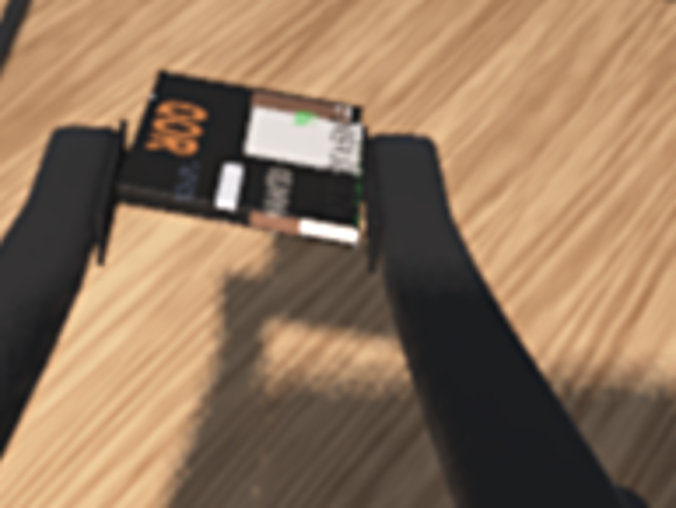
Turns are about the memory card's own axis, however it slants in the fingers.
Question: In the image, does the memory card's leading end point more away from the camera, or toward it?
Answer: away

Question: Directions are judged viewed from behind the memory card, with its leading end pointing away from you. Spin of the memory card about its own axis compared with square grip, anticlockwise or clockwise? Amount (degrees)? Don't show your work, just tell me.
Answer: clockwise, 8 degrees

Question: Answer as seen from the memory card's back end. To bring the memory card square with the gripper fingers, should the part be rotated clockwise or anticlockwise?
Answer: anticlockwise
